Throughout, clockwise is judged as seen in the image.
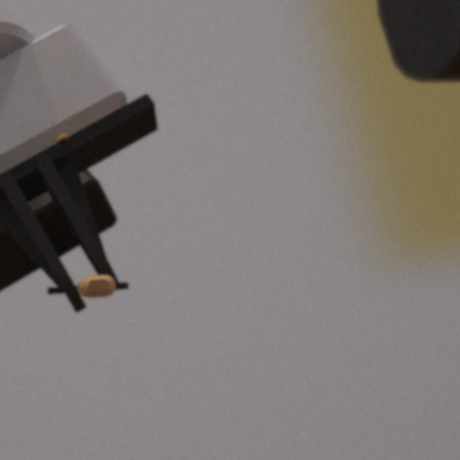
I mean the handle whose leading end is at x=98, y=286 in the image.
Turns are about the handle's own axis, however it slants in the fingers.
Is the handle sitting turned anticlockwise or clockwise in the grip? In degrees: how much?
26° clockwise
